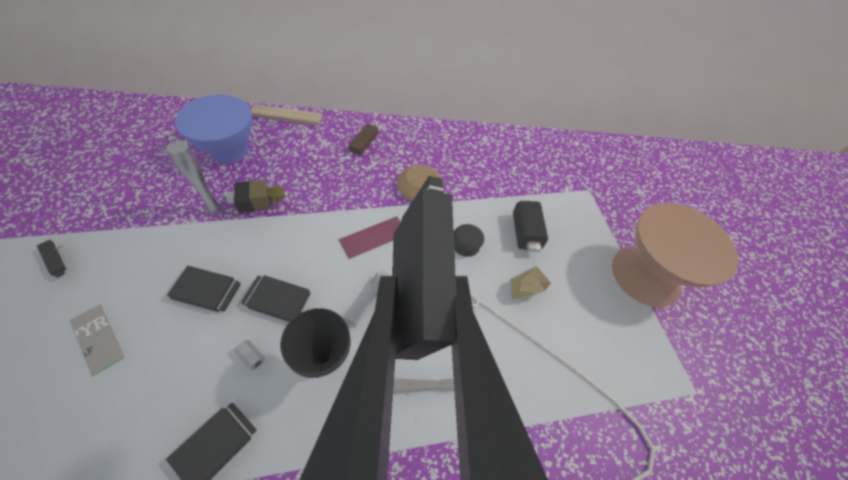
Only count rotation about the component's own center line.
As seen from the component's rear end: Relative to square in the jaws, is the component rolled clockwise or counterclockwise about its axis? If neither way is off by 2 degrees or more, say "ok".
Clockwise
